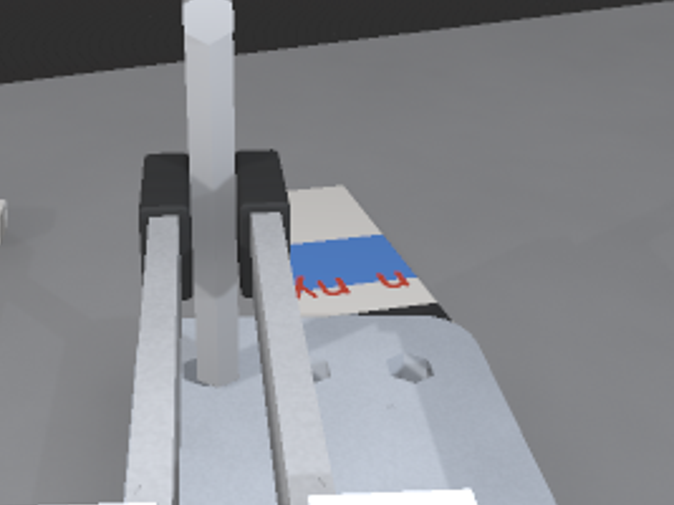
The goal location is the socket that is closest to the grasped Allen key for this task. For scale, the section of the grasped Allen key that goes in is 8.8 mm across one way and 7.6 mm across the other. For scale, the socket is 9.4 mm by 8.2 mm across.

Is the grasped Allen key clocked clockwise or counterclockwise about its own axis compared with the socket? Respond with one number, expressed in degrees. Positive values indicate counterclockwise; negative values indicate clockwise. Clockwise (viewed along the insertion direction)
0

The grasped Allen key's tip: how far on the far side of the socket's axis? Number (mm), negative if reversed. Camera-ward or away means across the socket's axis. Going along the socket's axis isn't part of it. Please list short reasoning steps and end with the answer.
Tip at [218, 374], socket at [204, 370]
Gap along the axis ≈ 0.3 mm
Pushed straight in, it lands at [218, 375]
Its miss has a component of 5.1 px towards the camera
Scale that way ≈ 3.39 px/mm
Offset = 5.1 / 3.39 = 1.5 mm
Answer: -1.5

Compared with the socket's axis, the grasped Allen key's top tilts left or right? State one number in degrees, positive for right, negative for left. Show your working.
Tip at [218, 374]
50 mm back along its center line: [210, 125]
If it were straight, that would be at [219, 124]
The difference has a component of 8.7 px left
At about 6.01 px/mm, that's 8.7 / 6.01 = 1.4 mm
Its top leans asin(1.4 / 50) = 2° that way, so its tip points right
Answer: -2

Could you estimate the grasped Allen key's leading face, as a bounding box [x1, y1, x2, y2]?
[200, 362, 236, 387]

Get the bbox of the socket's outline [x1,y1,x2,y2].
[182, 356, 226, 385]

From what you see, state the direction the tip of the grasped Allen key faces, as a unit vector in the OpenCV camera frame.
[0.02, 0.93, 0.36]
